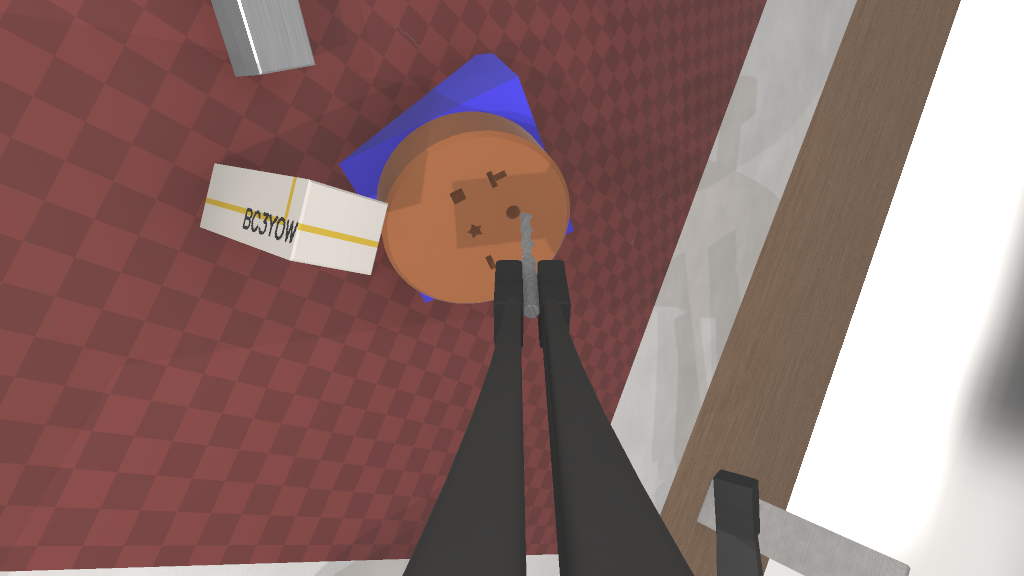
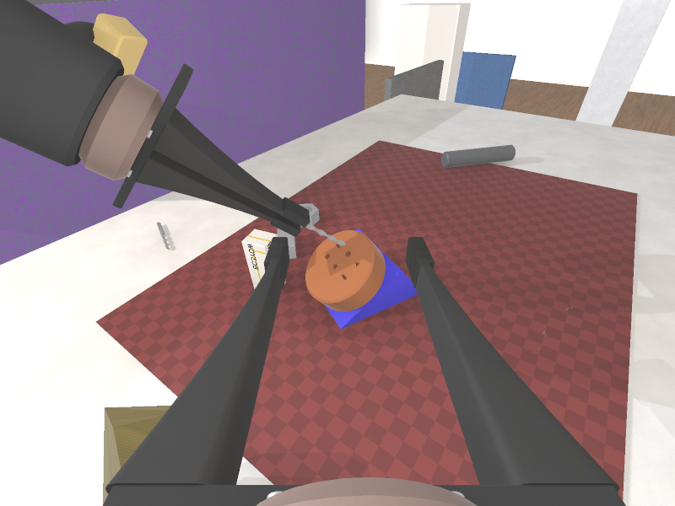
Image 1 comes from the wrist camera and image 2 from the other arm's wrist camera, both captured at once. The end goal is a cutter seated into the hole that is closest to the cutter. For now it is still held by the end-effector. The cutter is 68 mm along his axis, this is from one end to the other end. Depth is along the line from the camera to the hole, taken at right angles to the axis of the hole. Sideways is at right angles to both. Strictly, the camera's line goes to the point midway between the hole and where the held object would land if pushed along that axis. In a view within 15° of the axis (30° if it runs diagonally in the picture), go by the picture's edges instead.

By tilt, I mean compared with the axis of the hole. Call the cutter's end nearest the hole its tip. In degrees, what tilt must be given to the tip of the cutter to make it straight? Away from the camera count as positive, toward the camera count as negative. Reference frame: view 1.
-11°
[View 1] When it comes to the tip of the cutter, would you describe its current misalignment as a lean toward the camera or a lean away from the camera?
Away
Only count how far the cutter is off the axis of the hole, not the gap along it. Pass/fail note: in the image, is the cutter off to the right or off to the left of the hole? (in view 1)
Off to the right
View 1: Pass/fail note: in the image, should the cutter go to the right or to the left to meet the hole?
To the left
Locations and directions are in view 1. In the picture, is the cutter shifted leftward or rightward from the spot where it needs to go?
It's shifted rightward.
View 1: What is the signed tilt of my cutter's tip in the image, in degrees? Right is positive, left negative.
12°
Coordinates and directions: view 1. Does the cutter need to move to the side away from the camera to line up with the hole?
Yes
